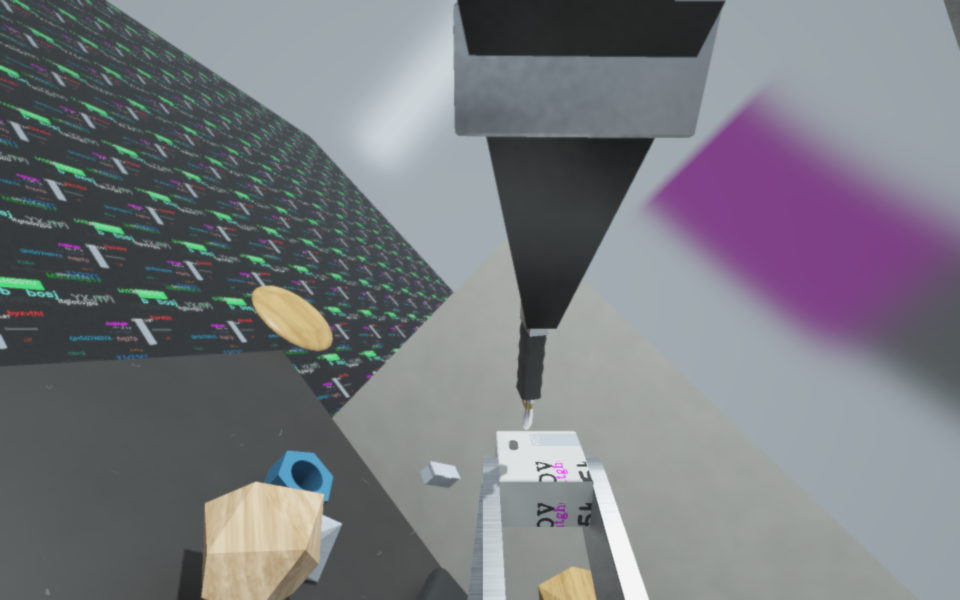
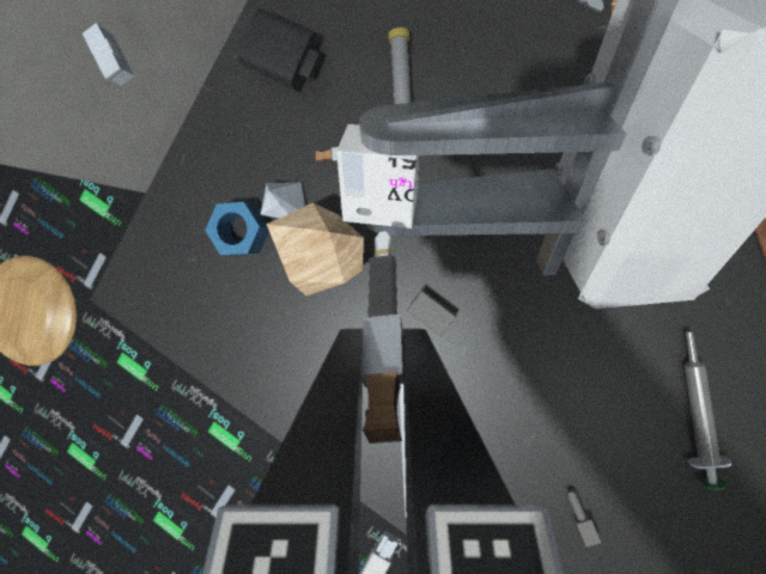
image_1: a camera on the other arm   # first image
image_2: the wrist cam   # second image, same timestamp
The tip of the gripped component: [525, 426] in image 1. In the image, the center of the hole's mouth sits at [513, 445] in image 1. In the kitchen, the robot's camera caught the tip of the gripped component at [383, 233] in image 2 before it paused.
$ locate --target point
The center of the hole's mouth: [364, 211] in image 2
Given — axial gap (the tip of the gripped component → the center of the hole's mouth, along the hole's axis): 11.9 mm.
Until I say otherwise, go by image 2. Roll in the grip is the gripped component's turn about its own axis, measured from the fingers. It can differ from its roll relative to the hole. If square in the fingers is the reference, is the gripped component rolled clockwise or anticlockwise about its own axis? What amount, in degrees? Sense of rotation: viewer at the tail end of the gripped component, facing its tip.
Anticlockwise, 10°

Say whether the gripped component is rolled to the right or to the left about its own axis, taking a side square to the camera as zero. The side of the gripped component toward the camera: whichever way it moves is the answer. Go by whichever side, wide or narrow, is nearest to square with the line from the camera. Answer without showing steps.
Left

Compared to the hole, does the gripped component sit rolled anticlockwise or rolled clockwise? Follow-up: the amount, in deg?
Anticlockwise, 10°

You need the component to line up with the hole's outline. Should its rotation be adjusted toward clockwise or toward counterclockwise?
It should be adjusted toward clockwise.

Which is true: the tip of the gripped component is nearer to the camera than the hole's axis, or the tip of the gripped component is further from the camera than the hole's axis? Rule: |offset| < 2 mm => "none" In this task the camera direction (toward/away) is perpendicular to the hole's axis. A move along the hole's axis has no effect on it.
Nearer

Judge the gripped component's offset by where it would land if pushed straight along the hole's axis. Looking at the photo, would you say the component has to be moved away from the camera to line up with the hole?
Yes

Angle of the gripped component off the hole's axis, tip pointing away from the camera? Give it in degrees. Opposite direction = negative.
+2

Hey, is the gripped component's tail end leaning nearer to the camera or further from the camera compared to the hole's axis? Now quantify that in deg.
Nearer, 2°

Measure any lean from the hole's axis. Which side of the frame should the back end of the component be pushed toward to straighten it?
Left
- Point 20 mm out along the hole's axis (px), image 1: [515, 387]
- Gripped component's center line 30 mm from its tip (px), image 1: [532, 335]
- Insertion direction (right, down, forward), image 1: [0.00, 0.96, 0.29]
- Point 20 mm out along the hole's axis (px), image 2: [351, 255]
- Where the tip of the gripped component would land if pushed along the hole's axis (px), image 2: [389, 208]
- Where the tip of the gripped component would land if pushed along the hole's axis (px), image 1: [524, 462]
